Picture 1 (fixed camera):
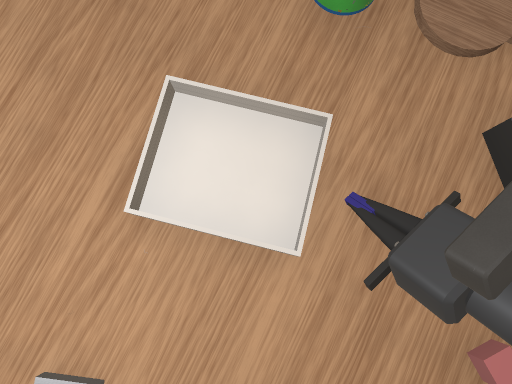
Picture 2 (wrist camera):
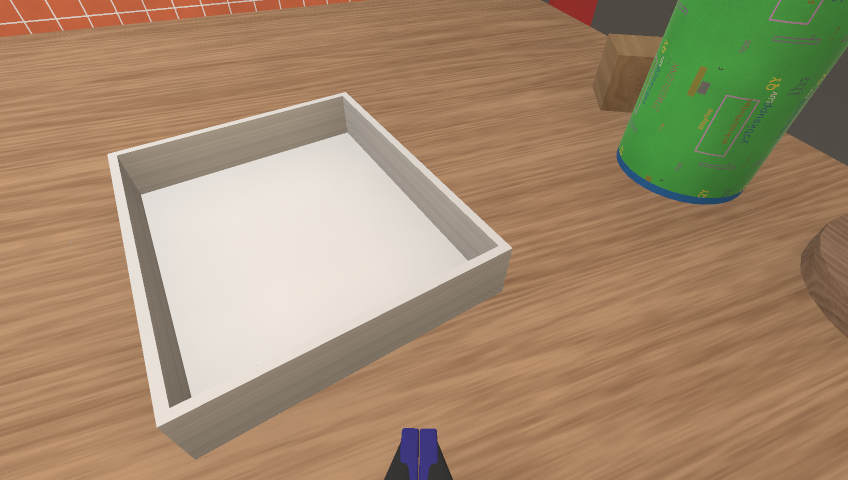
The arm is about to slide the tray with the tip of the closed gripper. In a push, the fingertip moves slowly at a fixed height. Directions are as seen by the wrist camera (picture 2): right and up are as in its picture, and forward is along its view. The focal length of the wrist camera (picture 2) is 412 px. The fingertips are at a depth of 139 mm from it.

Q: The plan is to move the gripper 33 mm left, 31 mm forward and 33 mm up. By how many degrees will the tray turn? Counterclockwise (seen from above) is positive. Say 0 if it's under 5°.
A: 0
